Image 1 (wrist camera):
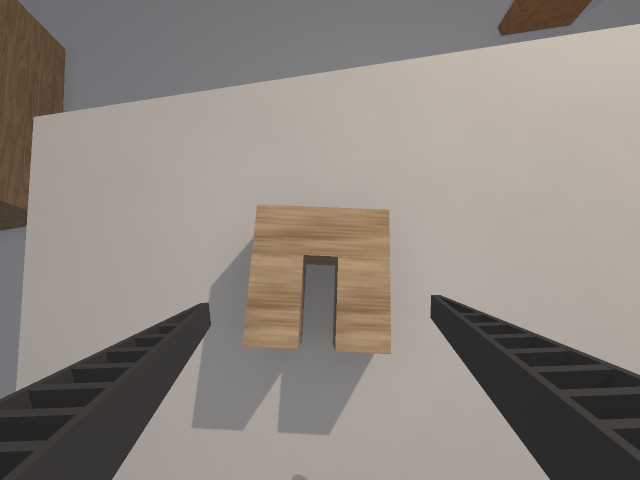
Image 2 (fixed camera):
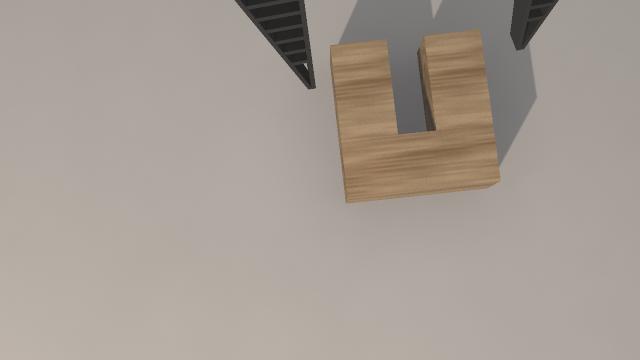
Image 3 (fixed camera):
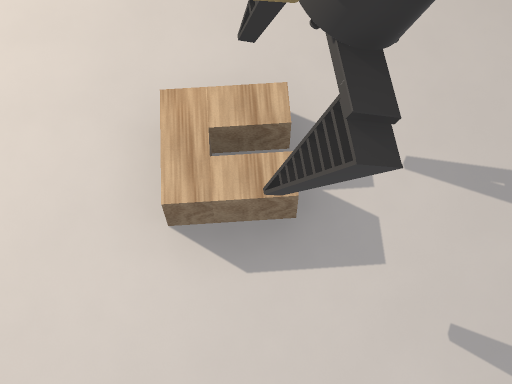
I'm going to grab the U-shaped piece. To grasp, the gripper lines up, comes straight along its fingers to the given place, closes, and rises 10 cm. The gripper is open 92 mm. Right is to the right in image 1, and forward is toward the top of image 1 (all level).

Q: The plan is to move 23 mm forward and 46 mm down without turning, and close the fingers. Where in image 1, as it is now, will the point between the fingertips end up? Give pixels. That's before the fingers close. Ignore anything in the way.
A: [320, 269]

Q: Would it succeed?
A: Yes.

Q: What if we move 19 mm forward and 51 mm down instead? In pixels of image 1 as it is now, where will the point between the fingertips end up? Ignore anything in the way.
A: [320, 277]

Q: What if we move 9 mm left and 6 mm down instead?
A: [299, 310]

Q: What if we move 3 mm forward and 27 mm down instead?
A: [320, 303]

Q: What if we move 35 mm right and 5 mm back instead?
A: [404, 321]

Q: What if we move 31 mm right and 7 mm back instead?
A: [397, 328]

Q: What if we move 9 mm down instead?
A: [320, 310]
